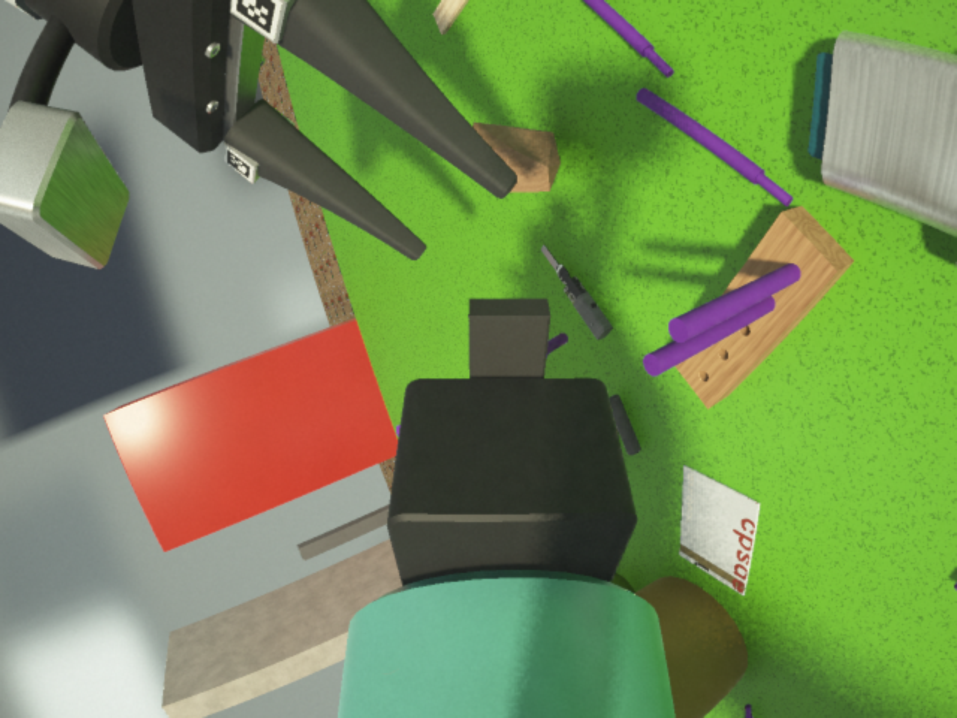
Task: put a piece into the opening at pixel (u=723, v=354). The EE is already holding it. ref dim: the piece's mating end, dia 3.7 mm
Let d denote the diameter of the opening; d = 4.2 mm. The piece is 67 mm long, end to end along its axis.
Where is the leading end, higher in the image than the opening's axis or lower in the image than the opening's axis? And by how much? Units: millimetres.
higher, 28.3 mm

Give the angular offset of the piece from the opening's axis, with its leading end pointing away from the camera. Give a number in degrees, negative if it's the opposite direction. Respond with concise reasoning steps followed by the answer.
If it were straight, the piece would be seen about 57° from end-on
It's seen about 44° from end-on
Its back end leans 57 - 44 = 13° closer to the camera, so its leading end points farther from the camera
So: 13

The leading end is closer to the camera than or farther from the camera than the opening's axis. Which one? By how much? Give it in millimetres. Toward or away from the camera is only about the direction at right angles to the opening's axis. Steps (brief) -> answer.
Leading end at [564, 337], opening at [723, 354]
Gap along the axis ≈ 43.6 mm
Pushed straight in, it lands at [653, 300]
Its miss has a component of 40.0 px farther from the camera
Scale that way ≈ 1.97 px/mm
Offset = 40.0 / 1.97 = 20.3 mm
So: farther, 20.3 mm

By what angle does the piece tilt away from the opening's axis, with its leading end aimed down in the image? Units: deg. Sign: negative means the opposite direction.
-7
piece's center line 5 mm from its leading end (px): [555, 343]
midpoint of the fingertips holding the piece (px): [495, 373]
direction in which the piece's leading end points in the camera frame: [0.69, -0.39, 0.61]
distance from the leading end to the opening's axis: 34.8 mm
